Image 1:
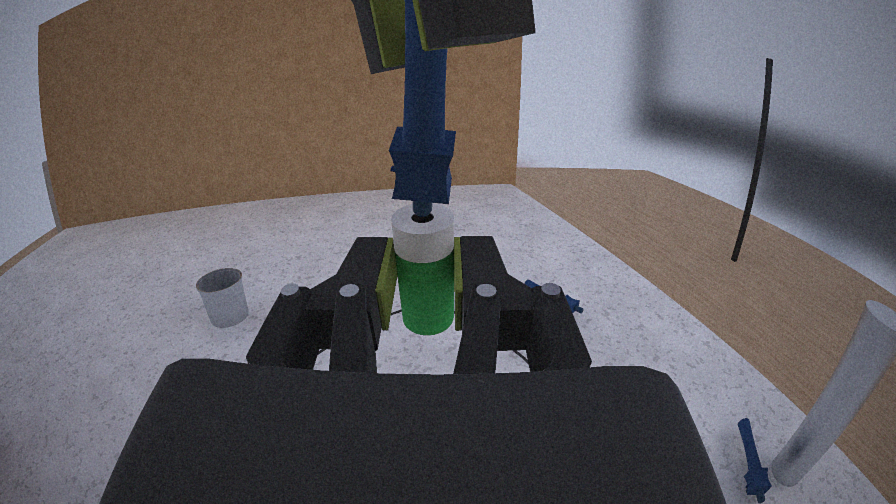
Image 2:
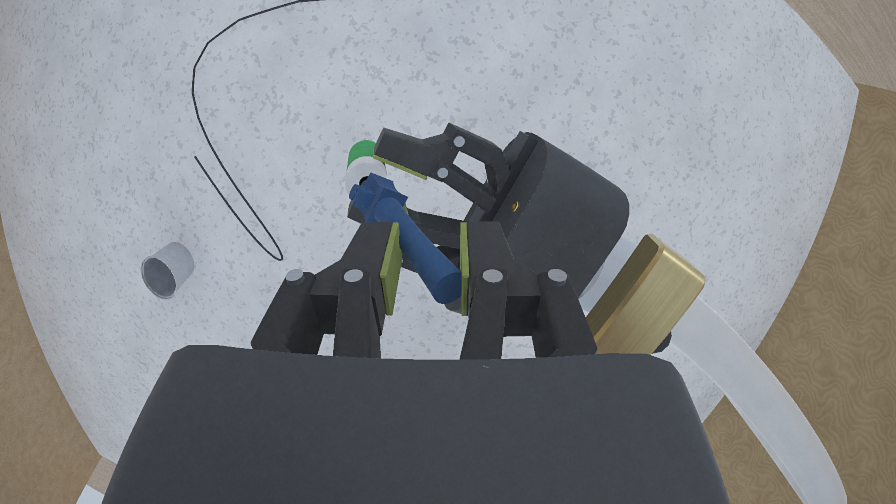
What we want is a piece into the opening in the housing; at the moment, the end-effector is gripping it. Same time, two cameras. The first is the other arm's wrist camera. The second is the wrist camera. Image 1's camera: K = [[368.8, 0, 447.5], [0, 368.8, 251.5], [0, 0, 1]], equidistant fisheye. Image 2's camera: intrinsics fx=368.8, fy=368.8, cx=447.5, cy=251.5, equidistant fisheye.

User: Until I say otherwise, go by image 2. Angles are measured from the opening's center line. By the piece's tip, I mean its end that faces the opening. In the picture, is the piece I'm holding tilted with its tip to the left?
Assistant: Yes

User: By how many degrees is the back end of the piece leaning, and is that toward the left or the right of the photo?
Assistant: 16.4°, toward the right.

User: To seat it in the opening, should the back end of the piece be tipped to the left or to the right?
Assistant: left

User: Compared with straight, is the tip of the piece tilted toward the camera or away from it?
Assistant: The tip is tilted 3.3° toward the camera.
